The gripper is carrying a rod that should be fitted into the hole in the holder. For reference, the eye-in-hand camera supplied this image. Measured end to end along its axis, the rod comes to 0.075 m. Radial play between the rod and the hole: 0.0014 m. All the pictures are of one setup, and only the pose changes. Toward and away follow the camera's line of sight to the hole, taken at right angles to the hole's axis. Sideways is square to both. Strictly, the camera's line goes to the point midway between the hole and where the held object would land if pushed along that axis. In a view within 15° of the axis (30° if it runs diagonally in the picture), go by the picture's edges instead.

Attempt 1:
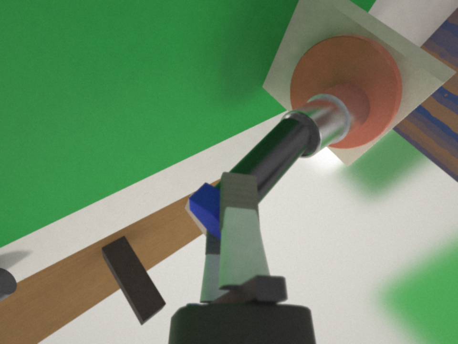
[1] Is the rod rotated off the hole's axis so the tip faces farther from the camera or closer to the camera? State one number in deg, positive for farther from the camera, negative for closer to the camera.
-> -5.8
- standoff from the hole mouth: 3.3 mm

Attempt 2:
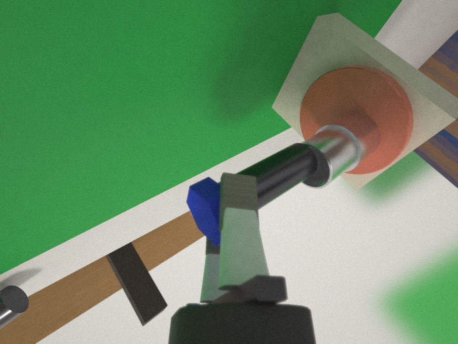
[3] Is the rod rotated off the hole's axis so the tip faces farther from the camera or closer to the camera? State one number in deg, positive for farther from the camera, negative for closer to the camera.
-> -0.7
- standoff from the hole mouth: 0.6 mm

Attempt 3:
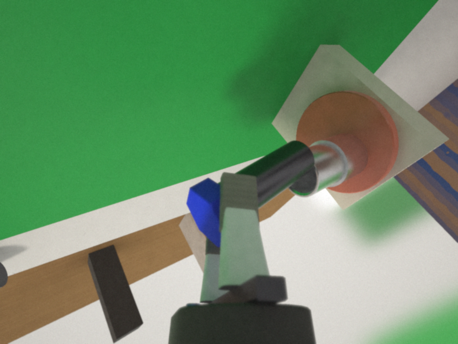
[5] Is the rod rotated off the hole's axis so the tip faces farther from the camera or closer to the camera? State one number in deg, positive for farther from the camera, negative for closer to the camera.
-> -2.7
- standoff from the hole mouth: 2.0 mm

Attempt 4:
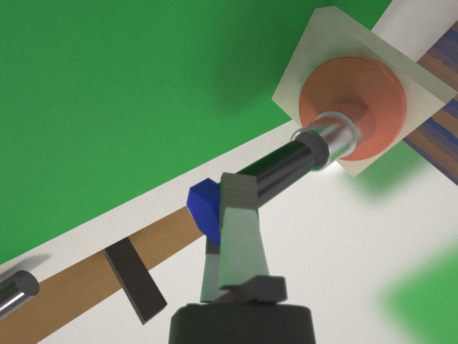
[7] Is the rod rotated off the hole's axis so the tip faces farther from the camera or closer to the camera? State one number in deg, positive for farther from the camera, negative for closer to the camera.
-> 0.0
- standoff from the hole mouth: 10.7 mm

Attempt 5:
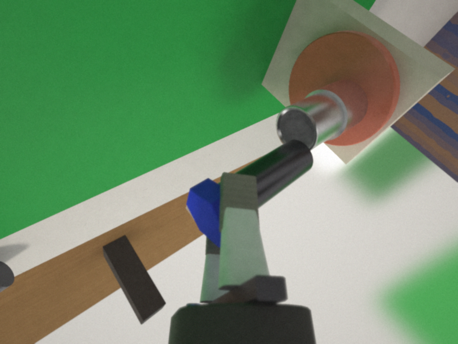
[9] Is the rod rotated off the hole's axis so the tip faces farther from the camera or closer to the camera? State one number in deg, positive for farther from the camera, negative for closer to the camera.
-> 0.5
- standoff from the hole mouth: 1.8 mm

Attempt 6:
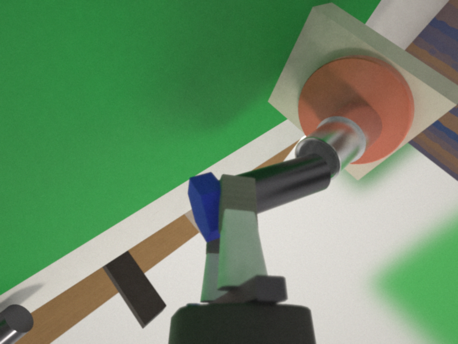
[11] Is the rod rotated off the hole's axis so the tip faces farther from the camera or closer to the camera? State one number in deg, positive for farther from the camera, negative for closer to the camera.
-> -4.6
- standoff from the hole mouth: 8.0 mm

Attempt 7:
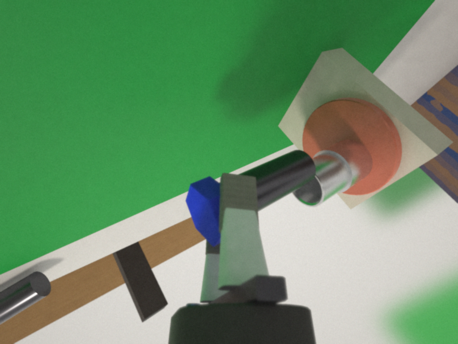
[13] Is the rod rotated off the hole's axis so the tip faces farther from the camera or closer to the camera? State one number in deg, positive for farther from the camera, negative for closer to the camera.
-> 3.0
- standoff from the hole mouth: 8.4 mm

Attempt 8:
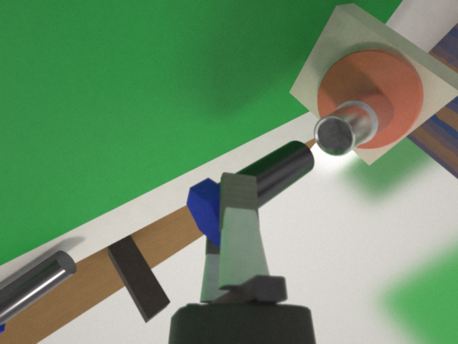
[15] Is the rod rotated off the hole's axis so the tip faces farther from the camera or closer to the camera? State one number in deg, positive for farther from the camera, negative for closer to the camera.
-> 0.0
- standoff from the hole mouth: 38.5 mm
